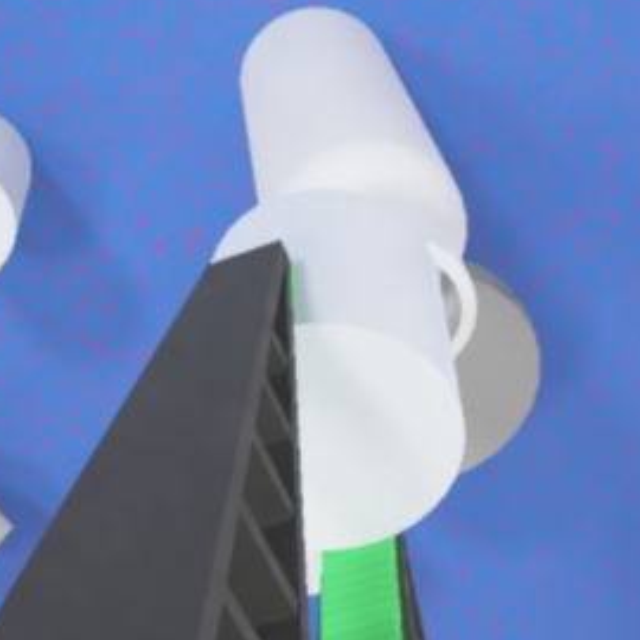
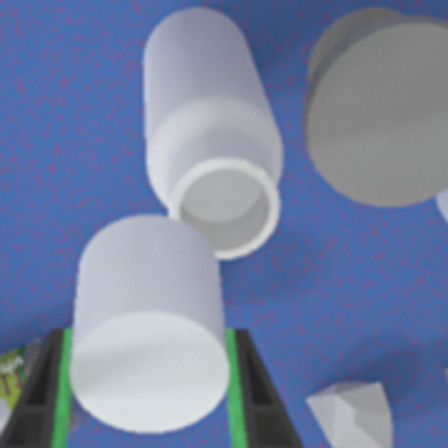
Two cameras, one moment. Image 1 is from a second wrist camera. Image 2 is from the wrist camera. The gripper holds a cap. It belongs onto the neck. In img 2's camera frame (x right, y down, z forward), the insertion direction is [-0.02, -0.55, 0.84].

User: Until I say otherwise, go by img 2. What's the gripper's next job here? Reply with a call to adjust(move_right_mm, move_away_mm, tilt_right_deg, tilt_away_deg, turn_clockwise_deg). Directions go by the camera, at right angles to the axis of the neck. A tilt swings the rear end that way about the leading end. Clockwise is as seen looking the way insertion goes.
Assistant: adjust(15.9, -4.1, 2, -6, 0)
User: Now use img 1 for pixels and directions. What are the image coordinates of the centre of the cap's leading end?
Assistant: (323, 292)
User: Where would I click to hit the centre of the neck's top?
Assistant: (394, 317)
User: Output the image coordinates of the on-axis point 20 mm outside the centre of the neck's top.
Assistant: (420, 399)
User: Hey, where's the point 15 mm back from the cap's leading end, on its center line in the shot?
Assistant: (323, 363)
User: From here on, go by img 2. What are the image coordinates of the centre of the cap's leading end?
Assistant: (149, 274)
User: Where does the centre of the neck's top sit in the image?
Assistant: (224, 210)
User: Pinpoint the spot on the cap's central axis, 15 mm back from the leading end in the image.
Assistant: (149, 322)
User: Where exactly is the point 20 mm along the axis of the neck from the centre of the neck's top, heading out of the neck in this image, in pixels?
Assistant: (233, 257)
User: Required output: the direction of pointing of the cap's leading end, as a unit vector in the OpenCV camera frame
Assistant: [0.00, -0.64, 0.77]
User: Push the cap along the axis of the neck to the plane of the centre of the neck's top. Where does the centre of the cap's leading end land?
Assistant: (148, 238)
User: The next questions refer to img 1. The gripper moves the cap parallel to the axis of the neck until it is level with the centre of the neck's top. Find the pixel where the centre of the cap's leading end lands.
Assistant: (309, 236)
